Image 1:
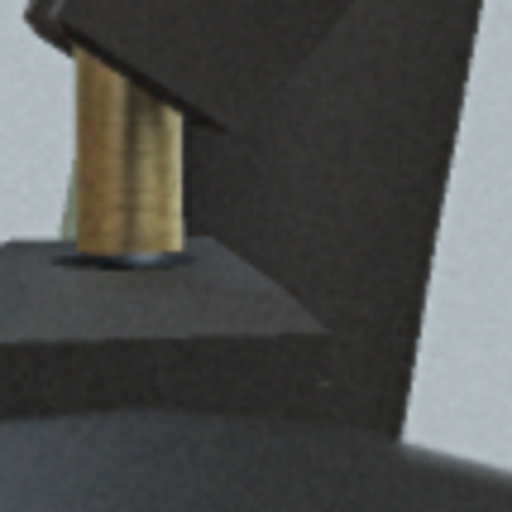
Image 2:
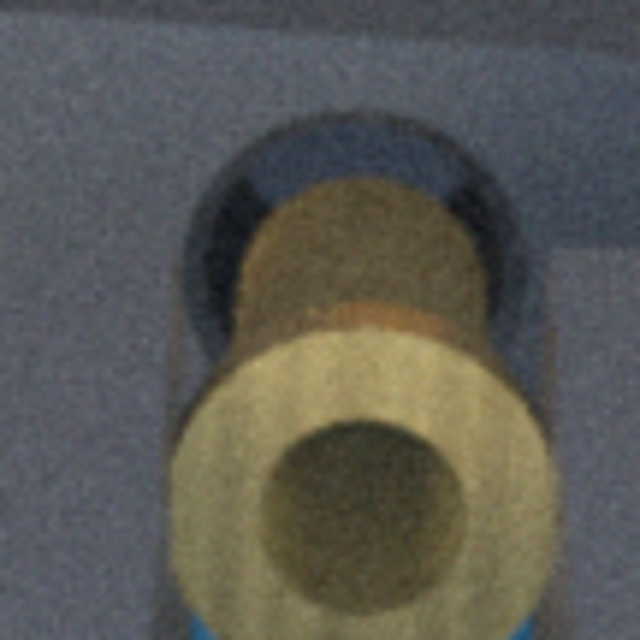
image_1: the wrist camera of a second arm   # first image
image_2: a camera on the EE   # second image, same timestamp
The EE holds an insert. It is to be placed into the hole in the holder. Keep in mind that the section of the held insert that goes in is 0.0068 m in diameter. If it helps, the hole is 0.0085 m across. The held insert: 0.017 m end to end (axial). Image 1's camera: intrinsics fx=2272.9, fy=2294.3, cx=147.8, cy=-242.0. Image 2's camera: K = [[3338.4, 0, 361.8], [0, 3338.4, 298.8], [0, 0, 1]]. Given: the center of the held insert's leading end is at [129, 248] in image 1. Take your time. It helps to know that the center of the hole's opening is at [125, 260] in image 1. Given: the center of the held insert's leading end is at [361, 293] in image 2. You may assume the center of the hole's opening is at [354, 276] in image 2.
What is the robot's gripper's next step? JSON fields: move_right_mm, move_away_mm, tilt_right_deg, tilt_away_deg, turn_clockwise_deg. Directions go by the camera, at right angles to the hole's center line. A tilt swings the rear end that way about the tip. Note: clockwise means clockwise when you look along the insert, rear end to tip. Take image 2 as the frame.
{"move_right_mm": -0.2, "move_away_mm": -0.3, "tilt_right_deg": 0, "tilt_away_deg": 0, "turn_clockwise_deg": 0}
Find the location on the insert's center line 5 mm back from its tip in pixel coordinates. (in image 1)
[128, 166]
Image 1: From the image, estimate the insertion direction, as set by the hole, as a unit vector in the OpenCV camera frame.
[0.01, 0.99, -0.11]
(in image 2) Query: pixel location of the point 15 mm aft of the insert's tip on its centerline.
[362, 484]
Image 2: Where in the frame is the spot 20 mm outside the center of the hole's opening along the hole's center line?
[352, 539]
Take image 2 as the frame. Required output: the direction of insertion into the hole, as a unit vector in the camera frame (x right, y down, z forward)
[0.00, -0.30, 0.95]
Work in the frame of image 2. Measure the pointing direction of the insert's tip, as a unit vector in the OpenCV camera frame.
[0.00, -0.30, 0.95]
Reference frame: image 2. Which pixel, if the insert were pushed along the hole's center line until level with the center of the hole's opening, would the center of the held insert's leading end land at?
[361, 285]
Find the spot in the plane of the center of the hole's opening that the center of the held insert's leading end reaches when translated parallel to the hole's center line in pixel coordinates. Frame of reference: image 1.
[129, 260]
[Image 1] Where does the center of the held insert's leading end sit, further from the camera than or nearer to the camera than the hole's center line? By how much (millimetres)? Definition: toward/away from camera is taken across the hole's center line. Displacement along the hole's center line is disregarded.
Further, 0.3 mm
